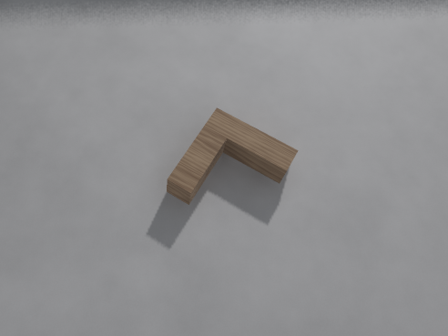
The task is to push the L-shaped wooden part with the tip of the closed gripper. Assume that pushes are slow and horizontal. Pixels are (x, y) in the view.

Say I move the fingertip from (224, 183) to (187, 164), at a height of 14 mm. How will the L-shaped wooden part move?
It slides, and turns clockwise by about 30° (seen from above).
